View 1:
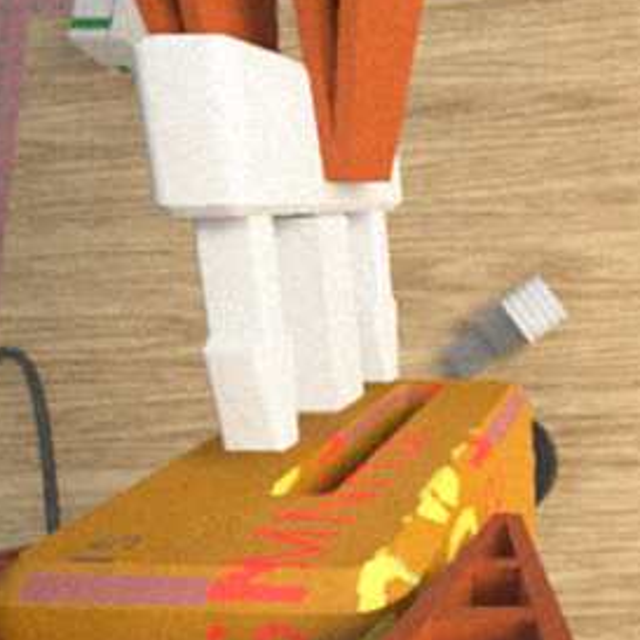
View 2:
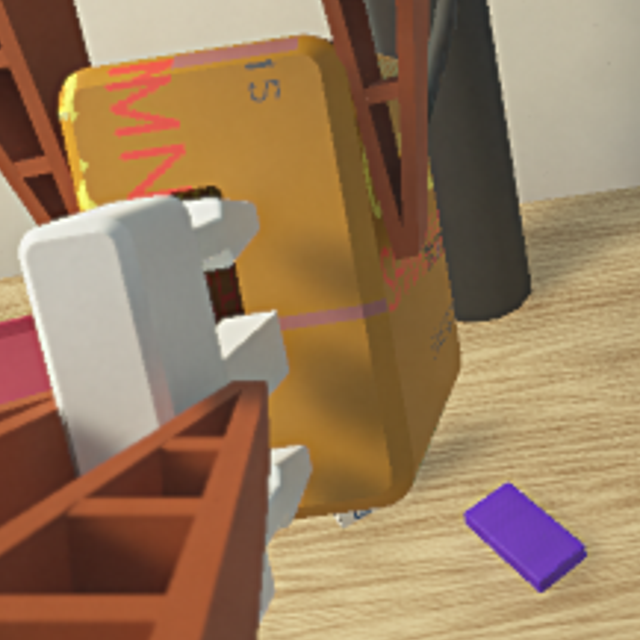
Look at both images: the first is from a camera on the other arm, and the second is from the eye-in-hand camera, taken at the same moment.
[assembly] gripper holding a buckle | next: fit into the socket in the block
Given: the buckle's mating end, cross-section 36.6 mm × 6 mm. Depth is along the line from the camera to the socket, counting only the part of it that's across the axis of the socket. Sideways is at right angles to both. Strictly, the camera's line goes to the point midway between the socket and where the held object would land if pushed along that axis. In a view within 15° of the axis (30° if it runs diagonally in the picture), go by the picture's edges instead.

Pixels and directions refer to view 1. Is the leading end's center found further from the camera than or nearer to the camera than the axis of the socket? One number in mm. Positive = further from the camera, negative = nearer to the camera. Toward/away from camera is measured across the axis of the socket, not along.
+2.3
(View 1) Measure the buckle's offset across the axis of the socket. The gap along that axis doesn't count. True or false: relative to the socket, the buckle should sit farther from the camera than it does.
False
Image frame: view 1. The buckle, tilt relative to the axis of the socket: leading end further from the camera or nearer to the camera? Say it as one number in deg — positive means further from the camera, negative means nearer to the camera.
-2.8
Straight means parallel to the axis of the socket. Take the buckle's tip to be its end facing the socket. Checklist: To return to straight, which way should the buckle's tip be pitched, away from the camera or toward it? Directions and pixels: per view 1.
The tip should be pitched 2.8° away from the camera.
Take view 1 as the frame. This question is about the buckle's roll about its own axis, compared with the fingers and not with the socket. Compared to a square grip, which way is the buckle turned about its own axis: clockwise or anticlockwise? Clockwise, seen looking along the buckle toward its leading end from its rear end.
Anticlockwise
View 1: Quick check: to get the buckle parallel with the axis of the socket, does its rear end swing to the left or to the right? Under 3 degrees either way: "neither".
neither
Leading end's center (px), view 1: (326, 406)
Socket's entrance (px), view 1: (371, 429)
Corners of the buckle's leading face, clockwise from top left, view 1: (221, 450), (356, 374), (399, 374), (282, 450)
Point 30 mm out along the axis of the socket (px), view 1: (343, 159)
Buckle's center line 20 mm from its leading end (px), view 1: (306, 229)
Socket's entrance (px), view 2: (222, 344)
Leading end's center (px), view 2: (258, 344)
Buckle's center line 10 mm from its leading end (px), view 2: (231, 371)
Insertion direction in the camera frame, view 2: [0.01, -0.12, 0.99]
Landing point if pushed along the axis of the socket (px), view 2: (265, 339)
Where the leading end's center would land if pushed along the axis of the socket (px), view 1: (328, 428)
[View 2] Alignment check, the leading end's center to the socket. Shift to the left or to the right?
Left
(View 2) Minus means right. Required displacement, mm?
5.2 mm
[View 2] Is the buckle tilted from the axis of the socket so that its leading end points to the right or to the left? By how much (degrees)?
1.0 degrees left
